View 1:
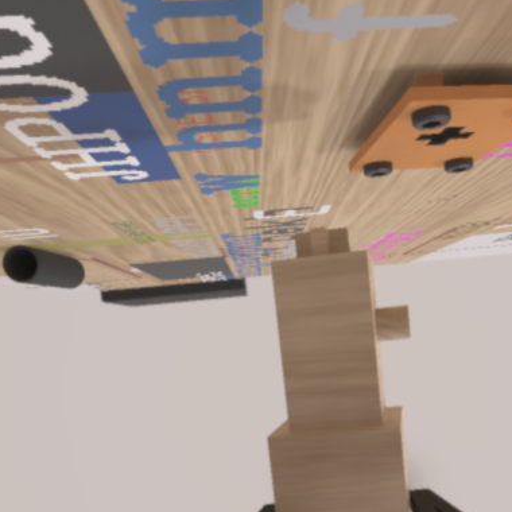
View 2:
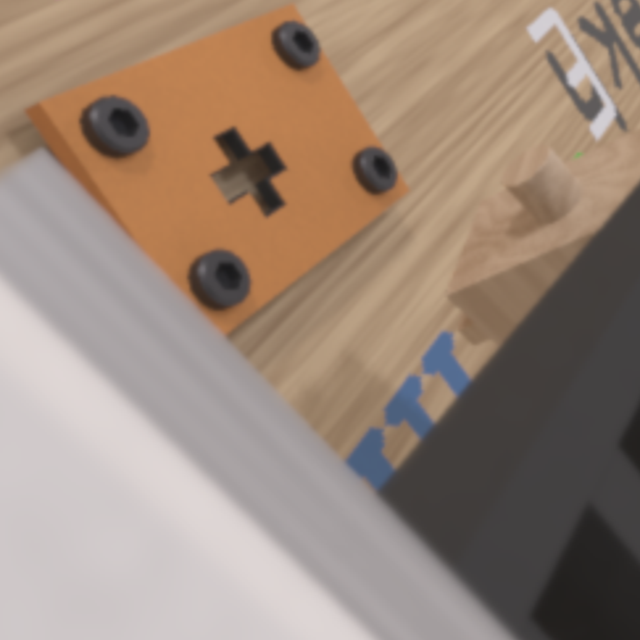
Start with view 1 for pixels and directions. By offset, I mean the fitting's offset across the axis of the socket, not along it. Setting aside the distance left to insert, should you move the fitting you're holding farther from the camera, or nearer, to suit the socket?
Farther
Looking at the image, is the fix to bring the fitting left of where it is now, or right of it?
The fix is to bring it right.
